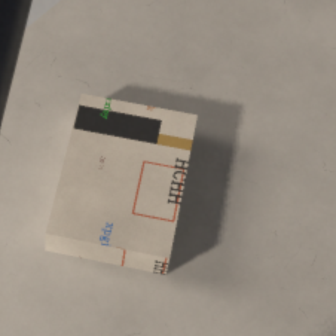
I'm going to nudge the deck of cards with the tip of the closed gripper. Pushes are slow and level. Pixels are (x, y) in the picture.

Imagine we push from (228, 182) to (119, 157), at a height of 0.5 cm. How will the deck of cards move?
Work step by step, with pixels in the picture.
In the picture, it goes mostly left.
The center of mass is at (122, 181). Projected to the push's height, it's at (121, 186).
The push's line passes above the center of mass.
Pushing left, above the center of mass, turns it counterclockwise.
Answer: It slides, and turns counterclockwise by about 35° (seen from above).
